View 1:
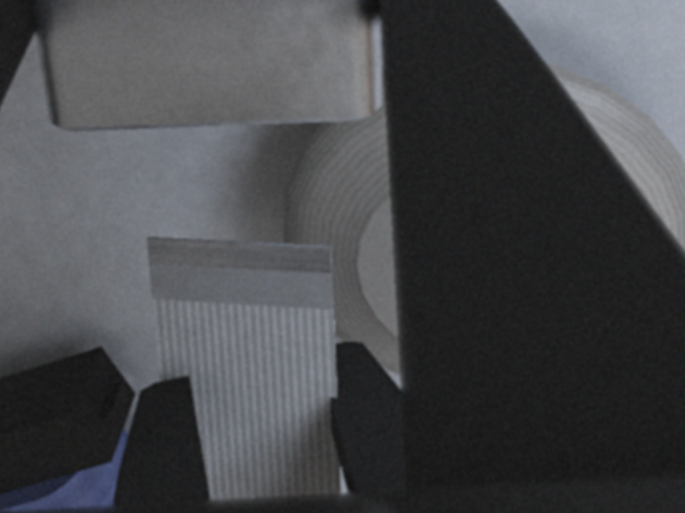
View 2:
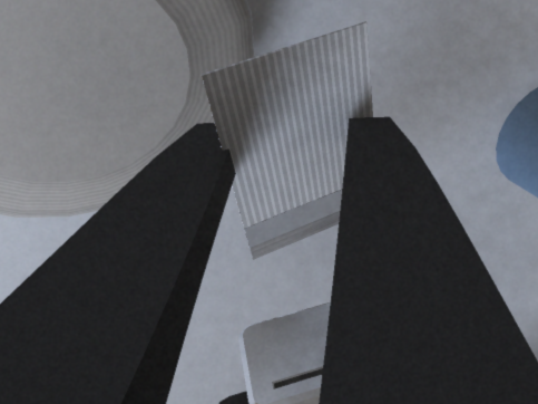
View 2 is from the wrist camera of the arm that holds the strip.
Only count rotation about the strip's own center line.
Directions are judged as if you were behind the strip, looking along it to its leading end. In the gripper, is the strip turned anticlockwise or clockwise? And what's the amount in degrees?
Anticlockwise, 26°

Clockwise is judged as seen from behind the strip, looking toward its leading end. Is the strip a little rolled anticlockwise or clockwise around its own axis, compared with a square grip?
Anticlockwise

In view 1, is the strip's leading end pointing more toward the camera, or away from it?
Toward

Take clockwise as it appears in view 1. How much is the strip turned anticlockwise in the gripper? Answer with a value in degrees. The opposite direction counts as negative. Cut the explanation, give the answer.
-26
